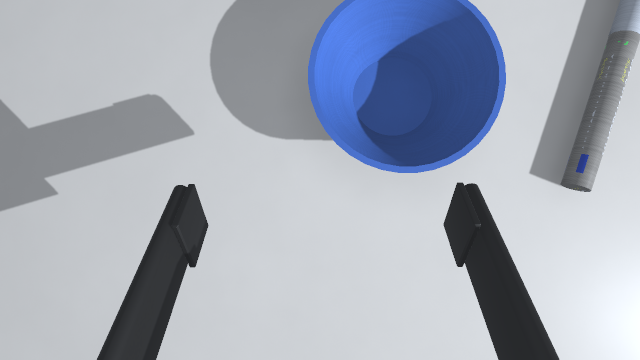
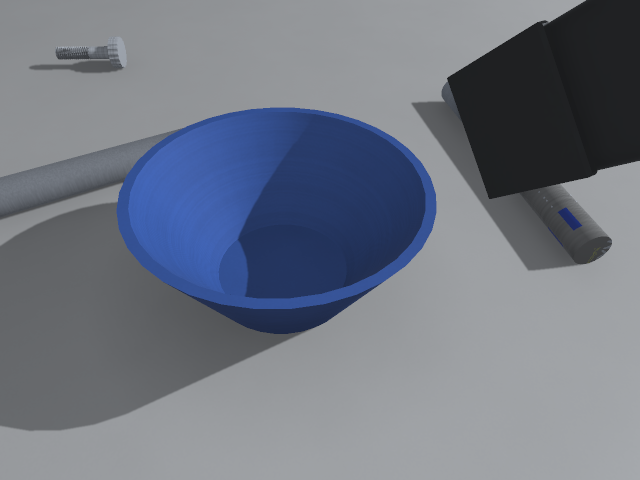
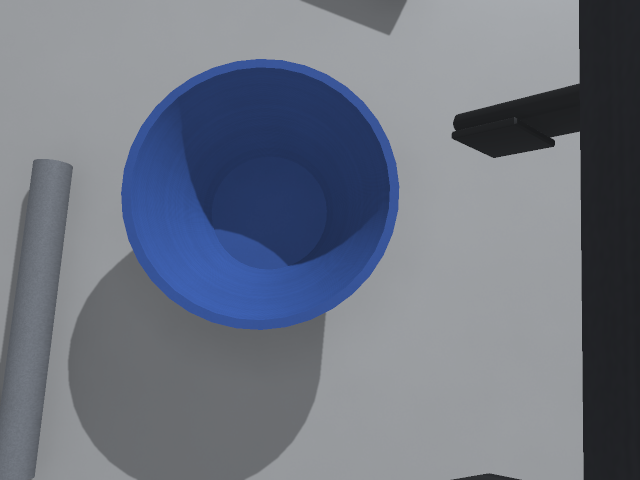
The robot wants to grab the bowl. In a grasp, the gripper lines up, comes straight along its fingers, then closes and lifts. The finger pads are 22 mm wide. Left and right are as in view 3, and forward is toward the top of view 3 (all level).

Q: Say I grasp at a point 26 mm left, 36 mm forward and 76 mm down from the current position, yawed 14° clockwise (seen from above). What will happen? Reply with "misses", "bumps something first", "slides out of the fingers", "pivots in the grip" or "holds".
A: slides out of the fingers
